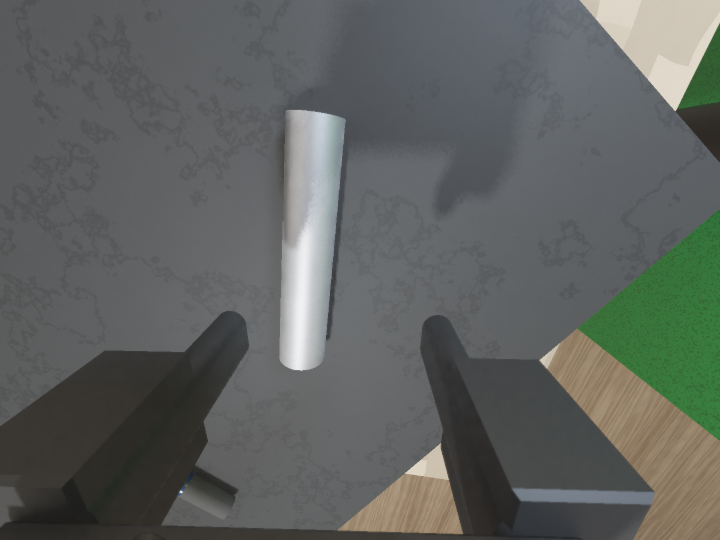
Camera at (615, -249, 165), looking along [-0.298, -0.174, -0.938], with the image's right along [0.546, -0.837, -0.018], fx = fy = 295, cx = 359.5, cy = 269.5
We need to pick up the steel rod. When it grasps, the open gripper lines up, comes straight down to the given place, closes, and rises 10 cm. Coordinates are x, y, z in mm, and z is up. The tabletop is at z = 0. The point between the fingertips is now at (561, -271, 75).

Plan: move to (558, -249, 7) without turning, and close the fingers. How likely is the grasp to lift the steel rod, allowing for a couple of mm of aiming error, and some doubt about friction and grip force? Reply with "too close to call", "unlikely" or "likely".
likely
